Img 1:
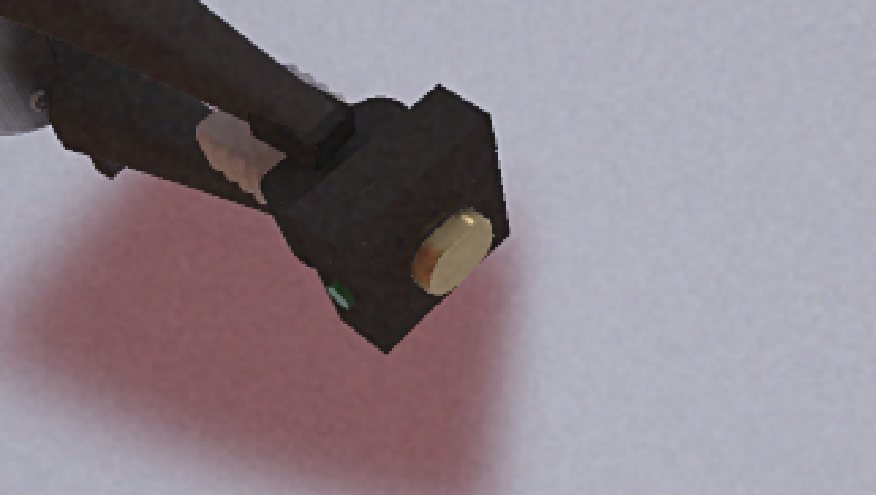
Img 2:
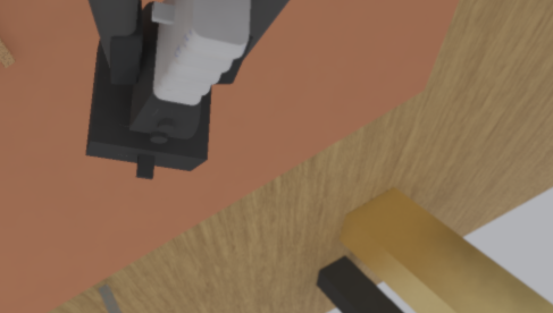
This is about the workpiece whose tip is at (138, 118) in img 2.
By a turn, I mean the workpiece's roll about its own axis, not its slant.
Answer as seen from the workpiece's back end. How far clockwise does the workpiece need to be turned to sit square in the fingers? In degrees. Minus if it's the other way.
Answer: -6

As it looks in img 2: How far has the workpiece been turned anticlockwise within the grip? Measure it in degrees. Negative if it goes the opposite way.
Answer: -6

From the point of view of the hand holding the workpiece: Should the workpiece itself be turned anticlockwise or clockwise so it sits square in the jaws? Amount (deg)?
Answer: 6° anticlockwise

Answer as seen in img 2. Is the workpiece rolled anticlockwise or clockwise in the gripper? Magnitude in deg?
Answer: 6° clockwise
